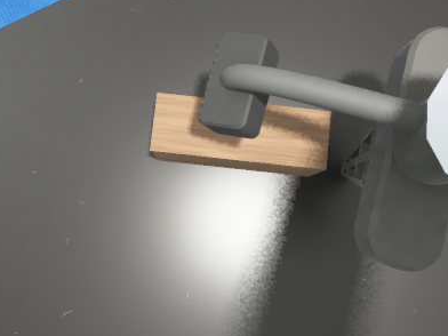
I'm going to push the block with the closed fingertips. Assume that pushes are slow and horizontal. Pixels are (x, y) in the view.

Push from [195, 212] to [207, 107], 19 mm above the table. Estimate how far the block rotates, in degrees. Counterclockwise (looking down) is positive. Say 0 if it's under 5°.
-44
